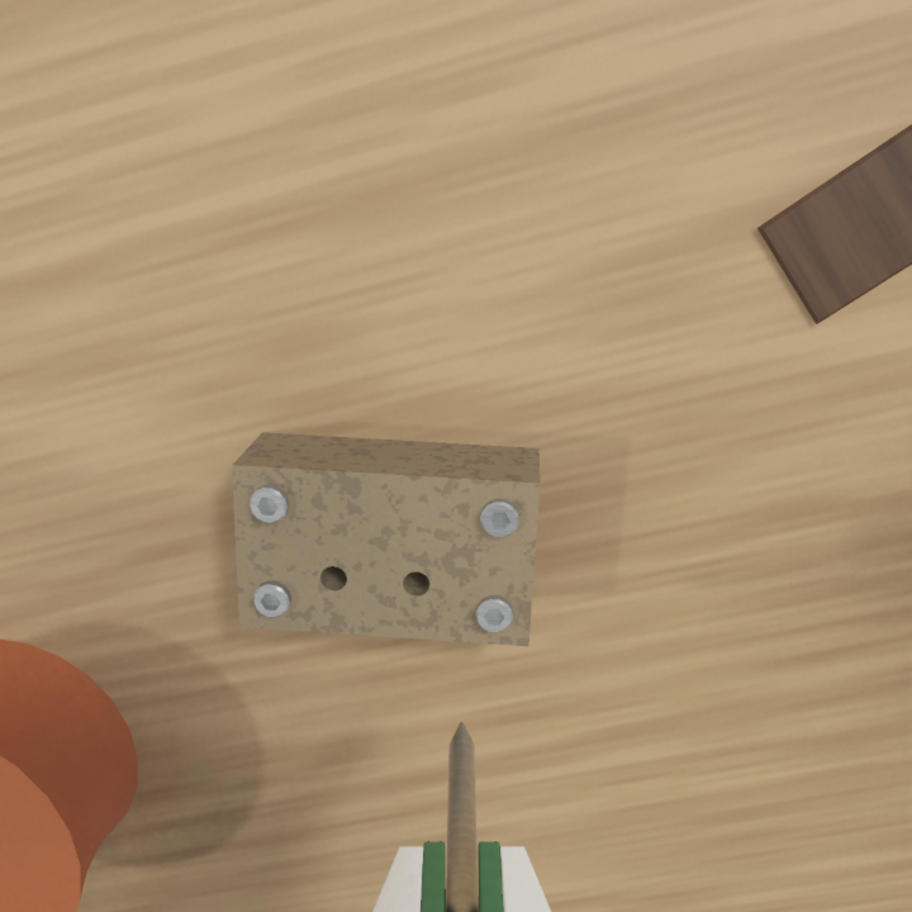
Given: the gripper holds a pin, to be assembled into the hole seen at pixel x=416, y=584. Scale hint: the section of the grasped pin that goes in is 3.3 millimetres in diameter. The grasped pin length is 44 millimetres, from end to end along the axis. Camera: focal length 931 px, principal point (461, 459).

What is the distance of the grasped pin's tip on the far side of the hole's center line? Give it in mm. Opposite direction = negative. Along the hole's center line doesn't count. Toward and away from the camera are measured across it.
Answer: 8.0
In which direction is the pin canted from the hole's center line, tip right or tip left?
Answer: Left
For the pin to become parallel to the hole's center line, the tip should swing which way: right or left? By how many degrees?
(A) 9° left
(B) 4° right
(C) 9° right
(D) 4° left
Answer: B
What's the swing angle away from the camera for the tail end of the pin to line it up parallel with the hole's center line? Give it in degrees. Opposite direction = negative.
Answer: -1
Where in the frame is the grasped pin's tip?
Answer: (461, 723)
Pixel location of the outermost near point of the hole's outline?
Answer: (418, 572)
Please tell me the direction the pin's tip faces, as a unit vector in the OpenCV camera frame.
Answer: [0.00, -0.34, 0.94]
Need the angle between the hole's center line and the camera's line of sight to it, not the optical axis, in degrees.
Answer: 27°
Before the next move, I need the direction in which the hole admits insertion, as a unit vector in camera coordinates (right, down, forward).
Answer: [0.07, -0.32, 0.94]
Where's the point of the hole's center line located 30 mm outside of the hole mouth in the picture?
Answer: (387, 696)
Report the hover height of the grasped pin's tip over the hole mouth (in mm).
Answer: 21.0 mm
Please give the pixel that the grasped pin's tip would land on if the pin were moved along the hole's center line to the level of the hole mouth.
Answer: (471, 642)
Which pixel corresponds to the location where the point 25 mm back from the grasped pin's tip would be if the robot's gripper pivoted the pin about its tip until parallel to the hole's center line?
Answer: (445, 862)
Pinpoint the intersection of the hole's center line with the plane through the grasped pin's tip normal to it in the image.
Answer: (397, 657)
